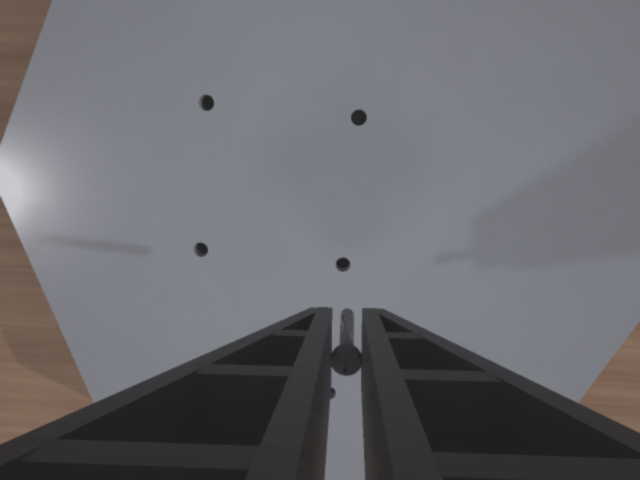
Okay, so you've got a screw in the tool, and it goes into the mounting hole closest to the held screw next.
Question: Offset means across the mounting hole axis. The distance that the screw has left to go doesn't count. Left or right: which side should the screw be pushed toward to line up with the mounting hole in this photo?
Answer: left
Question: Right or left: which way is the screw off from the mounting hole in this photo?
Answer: It's off to the right.
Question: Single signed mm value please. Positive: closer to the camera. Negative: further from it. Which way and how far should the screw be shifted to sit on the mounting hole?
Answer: 3
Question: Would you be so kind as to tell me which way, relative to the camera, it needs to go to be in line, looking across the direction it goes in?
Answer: Toward the camera
